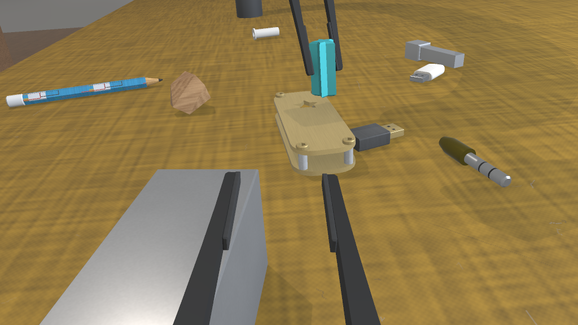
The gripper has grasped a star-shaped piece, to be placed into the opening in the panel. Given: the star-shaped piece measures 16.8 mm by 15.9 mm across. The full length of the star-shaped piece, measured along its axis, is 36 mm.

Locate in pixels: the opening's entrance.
[306, 104]

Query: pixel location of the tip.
[325, 94]

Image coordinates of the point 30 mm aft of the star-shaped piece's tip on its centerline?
[323, 49]

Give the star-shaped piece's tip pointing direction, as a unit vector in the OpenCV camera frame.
[0.08, 0.89, 0.45]

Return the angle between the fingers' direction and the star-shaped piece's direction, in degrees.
22 degrees

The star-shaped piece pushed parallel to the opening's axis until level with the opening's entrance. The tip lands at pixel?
[325, 104]

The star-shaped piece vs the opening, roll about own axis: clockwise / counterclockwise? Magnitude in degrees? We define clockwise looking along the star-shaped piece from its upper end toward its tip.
Counterclockwise, 9 degrees

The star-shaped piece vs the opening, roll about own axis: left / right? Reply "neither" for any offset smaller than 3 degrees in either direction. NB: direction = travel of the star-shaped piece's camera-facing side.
Right

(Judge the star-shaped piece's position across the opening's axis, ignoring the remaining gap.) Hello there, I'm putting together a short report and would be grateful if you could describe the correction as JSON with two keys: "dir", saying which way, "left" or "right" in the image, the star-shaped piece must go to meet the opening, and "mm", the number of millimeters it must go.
{"dir": "left", "mm": 13.0}

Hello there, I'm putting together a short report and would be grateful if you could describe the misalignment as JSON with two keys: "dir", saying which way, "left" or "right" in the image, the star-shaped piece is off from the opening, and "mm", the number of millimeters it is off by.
{"dir": "right", "mm": 13.0}
